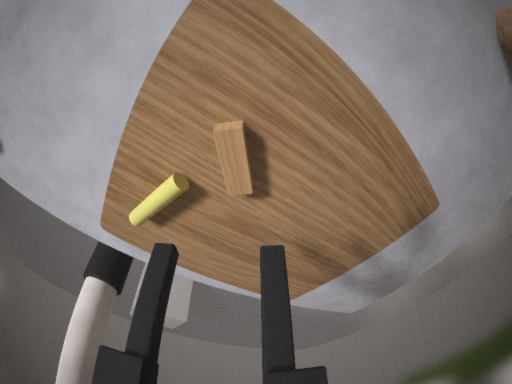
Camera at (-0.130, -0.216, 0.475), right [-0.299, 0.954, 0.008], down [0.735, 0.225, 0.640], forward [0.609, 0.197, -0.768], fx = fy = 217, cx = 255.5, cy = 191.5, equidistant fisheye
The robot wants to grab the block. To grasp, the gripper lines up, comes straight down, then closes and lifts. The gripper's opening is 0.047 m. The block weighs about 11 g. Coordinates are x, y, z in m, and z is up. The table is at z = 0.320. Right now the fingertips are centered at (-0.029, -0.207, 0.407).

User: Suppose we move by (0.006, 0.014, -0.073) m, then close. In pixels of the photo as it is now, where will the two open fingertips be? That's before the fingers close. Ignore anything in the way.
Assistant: (214, 184) and (271, 183)

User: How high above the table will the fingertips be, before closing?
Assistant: 0.014 m

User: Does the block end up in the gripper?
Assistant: No
